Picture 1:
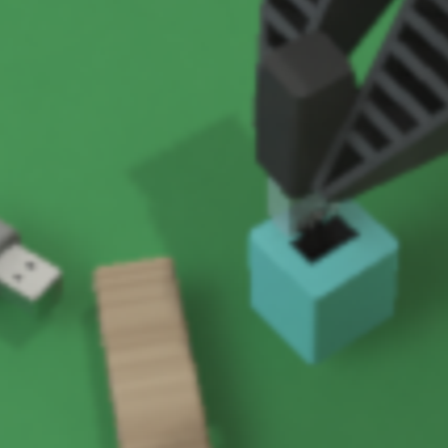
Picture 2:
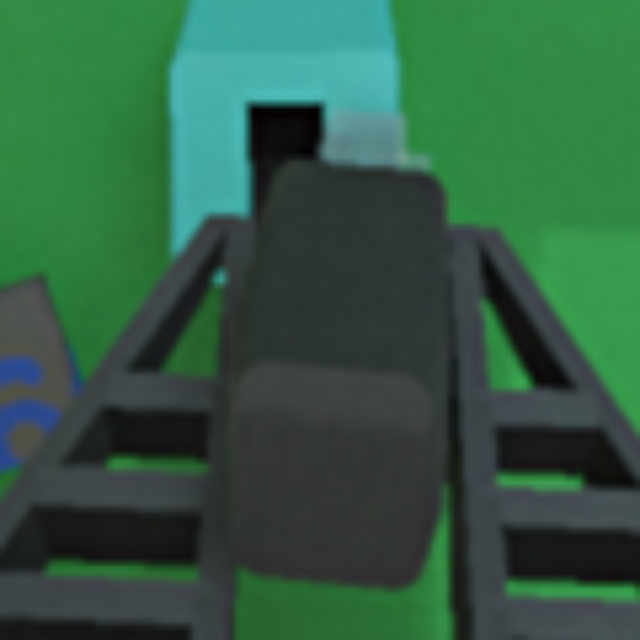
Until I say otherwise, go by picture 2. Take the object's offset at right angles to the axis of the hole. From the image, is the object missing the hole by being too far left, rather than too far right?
No
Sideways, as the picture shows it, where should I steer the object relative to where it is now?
Further left
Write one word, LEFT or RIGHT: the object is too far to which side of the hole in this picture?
RIGHT
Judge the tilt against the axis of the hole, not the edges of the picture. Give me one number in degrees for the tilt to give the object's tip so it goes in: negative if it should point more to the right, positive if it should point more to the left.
+5°
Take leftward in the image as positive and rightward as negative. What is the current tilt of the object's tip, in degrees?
-5°
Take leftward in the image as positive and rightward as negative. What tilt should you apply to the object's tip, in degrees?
5°
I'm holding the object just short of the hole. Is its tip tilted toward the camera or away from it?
Away from the camera.
